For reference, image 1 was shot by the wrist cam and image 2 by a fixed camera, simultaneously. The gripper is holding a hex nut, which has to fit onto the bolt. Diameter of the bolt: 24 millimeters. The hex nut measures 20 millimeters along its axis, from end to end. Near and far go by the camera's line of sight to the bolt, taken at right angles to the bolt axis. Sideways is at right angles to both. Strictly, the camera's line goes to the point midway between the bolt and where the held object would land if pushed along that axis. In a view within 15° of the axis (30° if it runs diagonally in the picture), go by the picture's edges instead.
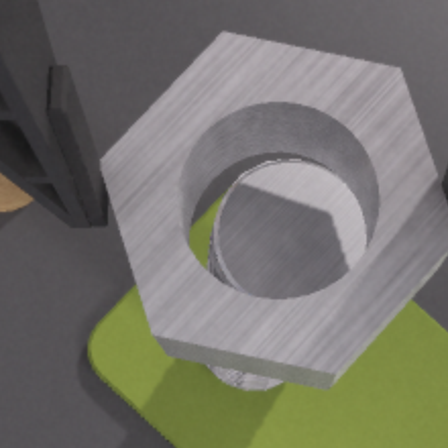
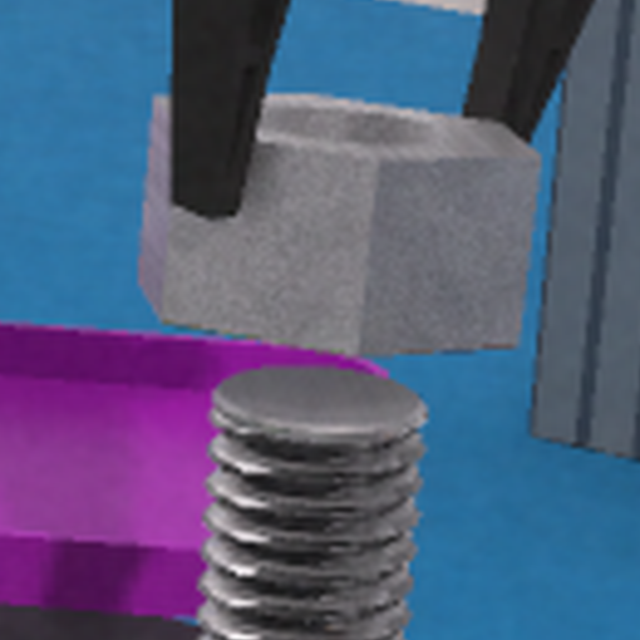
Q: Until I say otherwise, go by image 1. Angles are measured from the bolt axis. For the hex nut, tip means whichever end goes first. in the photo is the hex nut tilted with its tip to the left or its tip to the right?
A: right
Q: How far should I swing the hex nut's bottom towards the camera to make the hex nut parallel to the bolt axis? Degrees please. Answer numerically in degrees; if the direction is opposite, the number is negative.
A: +3
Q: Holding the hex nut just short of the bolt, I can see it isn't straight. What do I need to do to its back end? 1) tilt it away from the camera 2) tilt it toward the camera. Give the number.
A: 1
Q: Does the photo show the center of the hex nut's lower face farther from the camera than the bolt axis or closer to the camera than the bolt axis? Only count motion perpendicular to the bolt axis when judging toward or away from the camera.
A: closer
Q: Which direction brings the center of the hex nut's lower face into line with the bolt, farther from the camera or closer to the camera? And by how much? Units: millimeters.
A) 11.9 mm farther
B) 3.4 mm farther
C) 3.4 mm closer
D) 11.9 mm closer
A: B
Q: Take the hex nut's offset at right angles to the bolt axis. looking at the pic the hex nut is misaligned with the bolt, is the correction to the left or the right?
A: to the right
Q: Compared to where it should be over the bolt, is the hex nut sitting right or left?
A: left
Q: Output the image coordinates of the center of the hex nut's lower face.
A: [277, 237]
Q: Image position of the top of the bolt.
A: [293, 234]
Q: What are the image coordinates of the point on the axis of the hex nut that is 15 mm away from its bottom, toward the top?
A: [278, 210]
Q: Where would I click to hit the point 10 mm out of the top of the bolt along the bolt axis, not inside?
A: [300, 215]
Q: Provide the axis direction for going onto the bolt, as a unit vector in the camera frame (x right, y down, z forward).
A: [-0.09, 0.16, 0.98]
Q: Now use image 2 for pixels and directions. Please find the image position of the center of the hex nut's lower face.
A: [324, 315]
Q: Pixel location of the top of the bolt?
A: [320, 395]
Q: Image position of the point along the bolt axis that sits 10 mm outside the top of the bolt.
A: [326, 304]
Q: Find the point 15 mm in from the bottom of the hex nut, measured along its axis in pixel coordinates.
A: [339, 176]
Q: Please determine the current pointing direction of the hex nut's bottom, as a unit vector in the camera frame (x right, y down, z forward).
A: [-0.09, 0.94, 0.33]
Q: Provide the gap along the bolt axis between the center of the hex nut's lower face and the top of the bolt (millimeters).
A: 7.7
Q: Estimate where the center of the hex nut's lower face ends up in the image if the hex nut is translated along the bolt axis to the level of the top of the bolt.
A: [319, 384]
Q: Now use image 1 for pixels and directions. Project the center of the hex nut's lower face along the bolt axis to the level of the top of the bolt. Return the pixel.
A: [272, 251]
